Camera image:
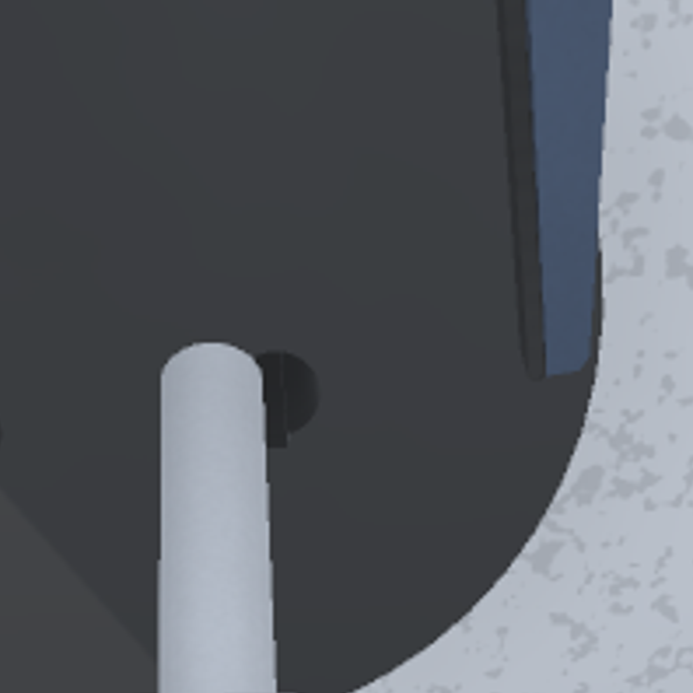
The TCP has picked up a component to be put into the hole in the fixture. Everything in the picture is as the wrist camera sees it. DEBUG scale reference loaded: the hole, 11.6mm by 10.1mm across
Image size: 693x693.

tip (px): [211, 380]
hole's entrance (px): [275, 394]
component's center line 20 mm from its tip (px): [215, 546]
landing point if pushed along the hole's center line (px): [211, 272]
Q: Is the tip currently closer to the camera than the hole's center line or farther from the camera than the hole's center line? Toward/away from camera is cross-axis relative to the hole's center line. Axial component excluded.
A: closer
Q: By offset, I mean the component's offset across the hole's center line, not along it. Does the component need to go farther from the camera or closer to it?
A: Farther from the camera, by 14.0 mm.
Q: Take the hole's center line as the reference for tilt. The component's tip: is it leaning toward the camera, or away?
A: toward
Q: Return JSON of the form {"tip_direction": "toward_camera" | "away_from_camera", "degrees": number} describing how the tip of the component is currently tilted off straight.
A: {"tip_direction": "toward_camera", "degrees": 17}
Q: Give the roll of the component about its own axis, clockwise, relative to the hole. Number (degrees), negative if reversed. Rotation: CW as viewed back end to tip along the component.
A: 0
